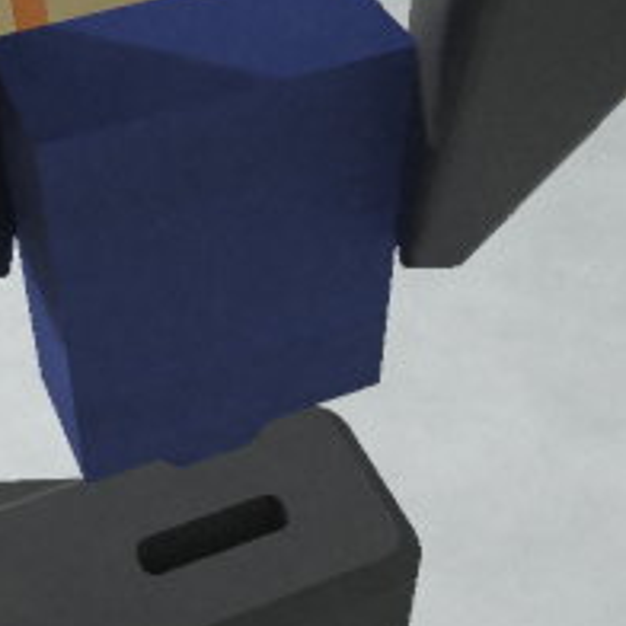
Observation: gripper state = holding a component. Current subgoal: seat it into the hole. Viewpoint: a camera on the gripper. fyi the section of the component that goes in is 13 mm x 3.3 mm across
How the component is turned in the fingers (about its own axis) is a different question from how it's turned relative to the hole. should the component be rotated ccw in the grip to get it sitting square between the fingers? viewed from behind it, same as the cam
no
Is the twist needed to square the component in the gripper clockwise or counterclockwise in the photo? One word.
clockwise
